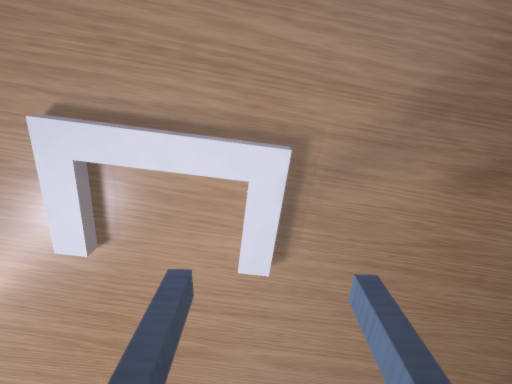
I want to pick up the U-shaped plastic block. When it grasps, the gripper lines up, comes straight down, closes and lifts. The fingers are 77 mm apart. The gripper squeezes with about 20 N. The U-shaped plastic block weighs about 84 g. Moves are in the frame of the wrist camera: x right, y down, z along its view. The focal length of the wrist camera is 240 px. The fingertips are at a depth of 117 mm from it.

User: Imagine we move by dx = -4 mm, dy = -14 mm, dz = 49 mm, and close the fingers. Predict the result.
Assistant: The fingers miss it, and close on air.
